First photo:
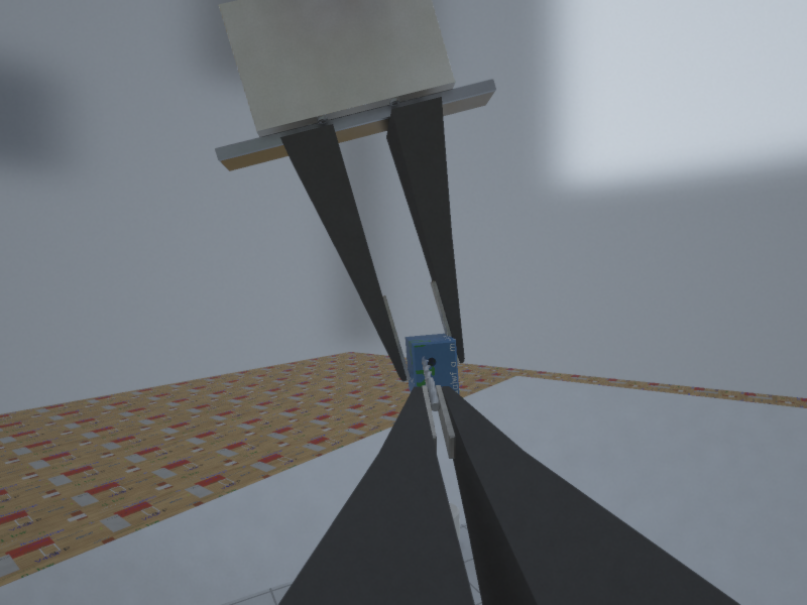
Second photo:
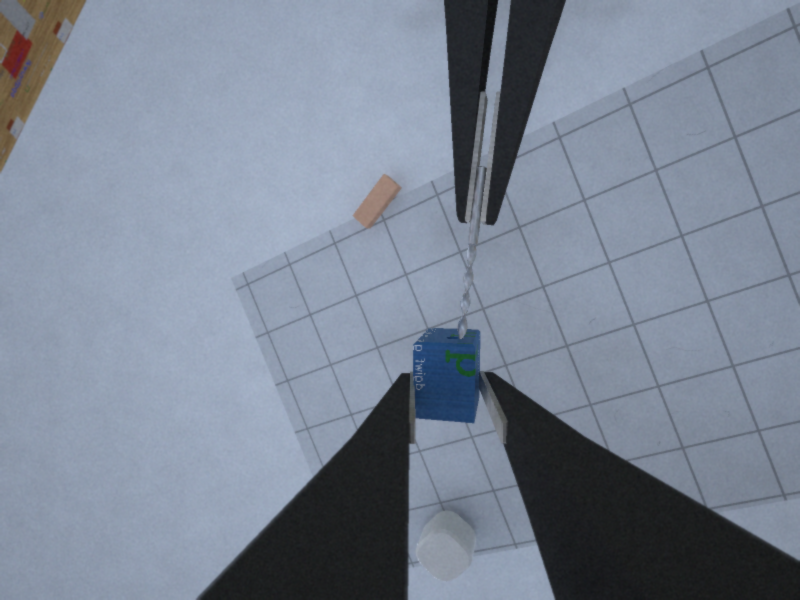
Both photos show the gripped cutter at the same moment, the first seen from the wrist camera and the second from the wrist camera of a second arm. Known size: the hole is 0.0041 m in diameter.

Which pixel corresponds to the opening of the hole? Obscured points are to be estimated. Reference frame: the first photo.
(431, 362)
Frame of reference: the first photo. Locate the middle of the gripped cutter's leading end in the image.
(424, 359)
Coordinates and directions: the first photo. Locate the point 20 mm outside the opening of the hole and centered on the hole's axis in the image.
(440, 370)
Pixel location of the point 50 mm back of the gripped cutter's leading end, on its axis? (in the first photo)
(433, 399)
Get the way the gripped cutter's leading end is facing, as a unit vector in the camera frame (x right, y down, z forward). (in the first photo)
[-0.01, -0.14, 0.99]
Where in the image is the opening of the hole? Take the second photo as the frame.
(452, 337)
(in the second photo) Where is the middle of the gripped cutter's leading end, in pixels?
(461, 338)
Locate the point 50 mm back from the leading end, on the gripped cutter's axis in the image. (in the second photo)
(479, 188)
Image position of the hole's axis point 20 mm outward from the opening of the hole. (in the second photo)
(452, 279)
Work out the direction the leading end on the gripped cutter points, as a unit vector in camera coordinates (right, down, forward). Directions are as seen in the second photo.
[-0.11, 0.99, 0.06]
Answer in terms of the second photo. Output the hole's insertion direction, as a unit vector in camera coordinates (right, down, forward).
[0.01, 0.99, 0.13]
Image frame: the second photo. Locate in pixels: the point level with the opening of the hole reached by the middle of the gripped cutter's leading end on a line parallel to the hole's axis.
(461, 339)
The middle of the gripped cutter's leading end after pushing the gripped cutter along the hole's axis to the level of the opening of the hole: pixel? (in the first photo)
(424, 359)
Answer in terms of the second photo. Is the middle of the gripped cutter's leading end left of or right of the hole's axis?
Right
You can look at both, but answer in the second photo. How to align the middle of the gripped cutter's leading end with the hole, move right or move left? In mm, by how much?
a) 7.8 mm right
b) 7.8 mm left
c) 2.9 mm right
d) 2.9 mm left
d
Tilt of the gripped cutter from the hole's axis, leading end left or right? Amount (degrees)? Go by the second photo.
Left, 7 deg
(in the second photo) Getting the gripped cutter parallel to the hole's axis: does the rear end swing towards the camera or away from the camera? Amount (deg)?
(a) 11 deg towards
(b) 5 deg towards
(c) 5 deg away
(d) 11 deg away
b
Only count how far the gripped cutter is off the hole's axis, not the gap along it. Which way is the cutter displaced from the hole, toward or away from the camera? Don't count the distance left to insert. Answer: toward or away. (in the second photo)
toward
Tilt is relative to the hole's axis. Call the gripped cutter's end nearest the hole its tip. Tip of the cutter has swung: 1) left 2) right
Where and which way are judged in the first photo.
2
